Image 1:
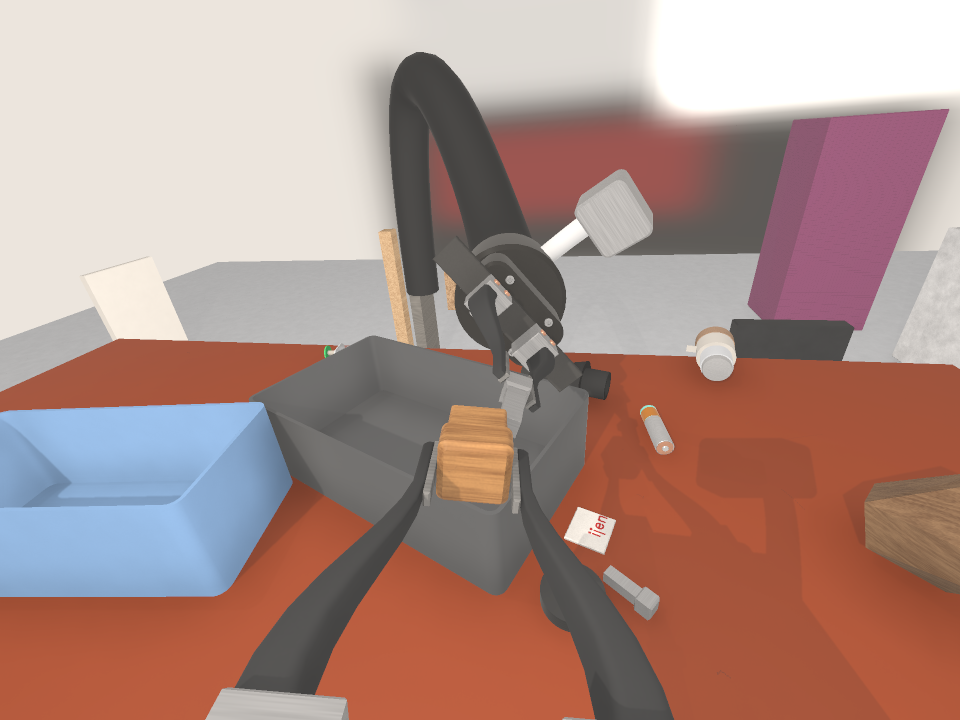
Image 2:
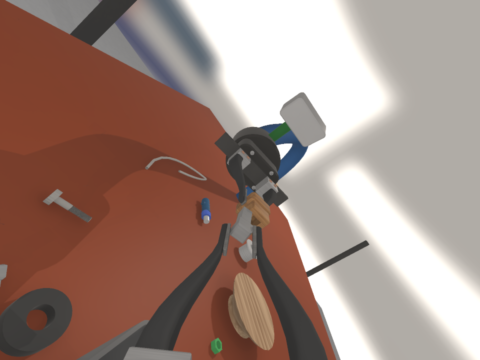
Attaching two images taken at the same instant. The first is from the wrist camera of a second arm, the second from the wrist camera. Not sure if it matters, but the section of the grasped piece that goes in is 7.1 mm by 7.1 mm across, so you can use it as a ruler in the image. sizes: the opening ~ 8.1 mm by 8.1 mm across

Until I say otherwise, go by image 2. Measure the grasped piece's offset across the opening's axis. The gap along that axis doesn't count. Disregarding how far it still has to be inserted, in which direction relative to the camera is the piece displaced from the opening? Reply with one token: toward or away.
toward
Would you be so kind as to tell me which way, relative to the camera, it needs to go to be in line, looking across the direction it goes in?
Away from the camera
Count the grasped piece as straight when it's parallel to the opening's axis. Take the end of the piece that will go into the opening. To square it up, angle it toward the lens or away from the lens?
Toward the lens
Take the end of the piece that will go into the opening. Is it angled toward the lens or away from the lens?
Away from the lens
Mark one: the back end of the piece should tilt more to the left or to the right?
right
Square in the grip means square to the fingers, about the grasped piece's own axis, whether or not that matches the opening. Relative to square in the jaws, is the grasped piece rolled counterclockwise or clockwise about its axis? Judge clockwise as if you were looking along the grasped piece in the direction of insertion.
Clockwise
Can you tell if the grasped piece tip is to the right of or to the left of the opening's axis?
Left
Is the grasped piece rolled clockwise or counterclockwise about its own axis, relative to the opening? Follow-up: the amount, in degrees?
Counterclockwise, 11 degrees
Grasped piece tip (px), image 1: x=507, y=426
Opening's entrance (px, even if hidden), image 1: x=477, y=430
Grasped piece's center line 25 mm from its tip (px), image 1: x=515, y=390
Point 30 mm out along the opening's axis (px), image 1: x=480, y=388
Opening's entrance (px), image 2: x=253, y=222
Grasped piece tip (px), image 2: x=245, y=212
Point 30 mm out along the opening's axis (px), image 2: x=253, y=251
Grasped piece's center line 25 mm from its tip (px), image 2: x=241, y=230
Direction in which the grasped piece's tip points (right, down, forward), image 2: [0.12, -0.26, 0.96]
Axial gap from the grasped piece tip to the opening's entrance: 0.8 mm
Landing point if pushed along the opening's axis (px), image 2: x=245, y=212
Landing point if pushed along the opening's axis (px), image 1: x=508, y=428
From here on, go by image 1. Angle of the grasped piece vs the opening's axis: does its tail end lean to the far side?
No
